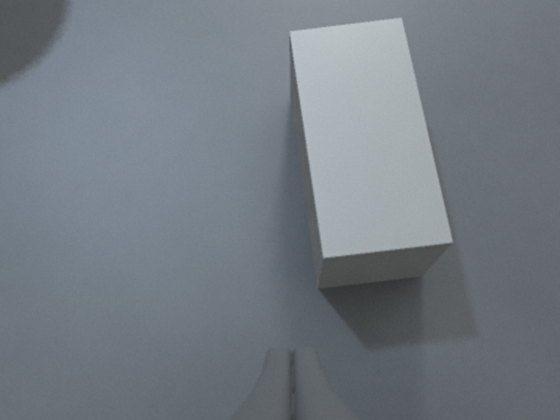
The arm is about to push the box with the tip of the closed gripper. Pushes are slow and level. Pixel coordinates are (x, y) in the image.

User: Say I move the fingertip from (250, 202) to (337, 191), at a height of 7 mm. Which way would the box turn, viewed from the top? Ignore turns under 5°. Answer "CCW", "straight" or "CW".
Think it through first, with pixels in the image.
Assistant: In the image, it goes mostly right.
The center of mass is at (358, 158). Projected to the push's height, it's at (354, 172).
The push's line passes below the center of mass.
Pushing right, below the center of mass, turns it counterclockwise.
Answer: CCW
